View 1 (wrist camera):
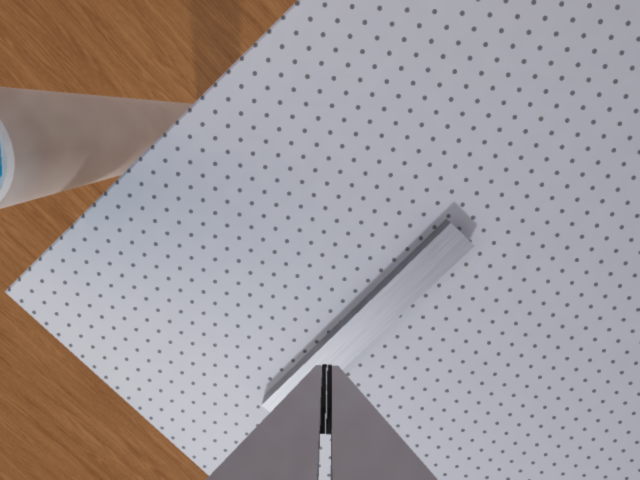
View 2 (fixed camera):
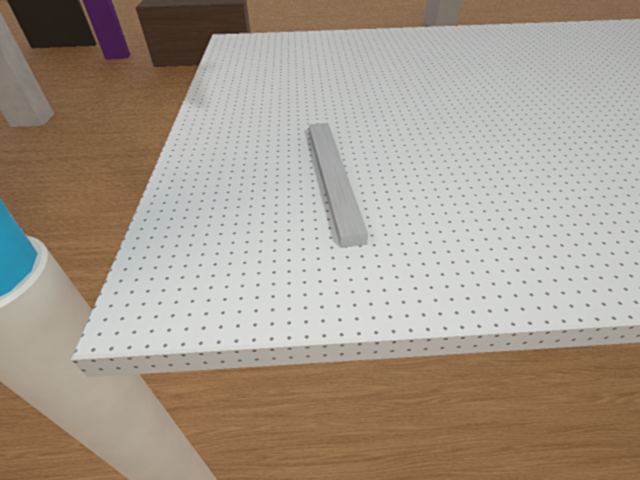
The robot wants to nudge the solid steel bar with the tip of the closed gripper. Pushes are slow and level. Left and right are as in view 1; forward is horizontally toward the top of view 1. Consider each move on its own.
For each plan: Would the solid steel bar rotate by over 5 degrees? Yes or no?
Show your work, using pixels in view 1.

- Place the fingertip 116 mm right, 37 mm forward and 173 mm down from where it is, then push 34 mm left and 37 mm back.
Center of mass: (361, 325)
Path: (497, 195) to (444, 245)
The line of the push goes through the center of mass.
That leaves almost no lever to turn it.
Answer: No

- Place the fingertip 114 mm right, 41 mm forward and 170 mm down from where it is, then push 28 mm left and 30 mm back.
Center of mass: (361, 325)
Path: (496, 190) to (452, 232)
Looking along the push, its line passes 4 mm right of the center of mass.
That leaves almost no lever to turn it.
Answer: No
